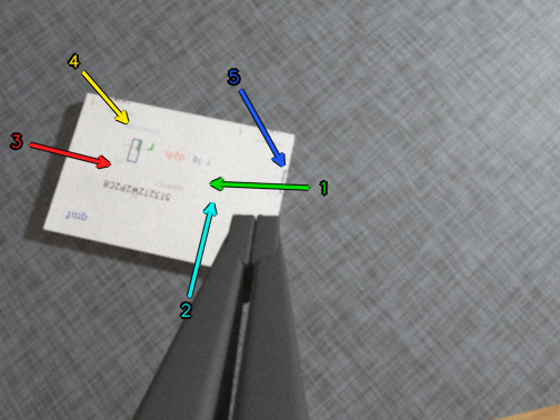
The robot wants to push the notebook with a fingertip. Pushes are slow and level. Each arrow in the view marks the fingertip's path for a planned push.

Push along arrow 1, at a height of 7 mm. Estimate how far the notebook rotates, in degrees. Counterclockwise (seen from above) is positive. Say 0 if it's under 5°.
0
